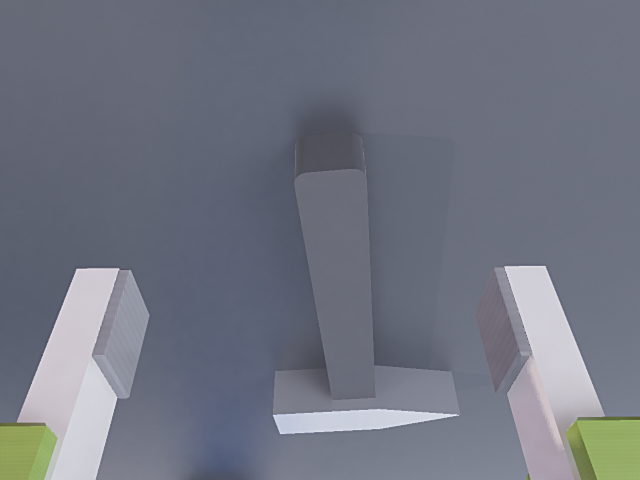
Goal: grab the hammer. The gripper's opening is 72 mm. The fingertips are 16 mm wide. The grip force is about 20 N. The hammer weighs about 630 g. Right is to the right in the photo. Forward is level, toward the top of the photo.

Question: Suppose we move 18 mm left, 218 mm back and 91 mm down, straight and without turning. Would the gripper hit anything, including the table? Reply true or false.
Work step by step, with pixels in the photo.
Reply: Path of the gripper's tip: (312, 291) to (287, 381)
Height above the table: 95 mm to 4 mm
After 192 mm, a finger hits the hammer at (356, 381).
Answer: true
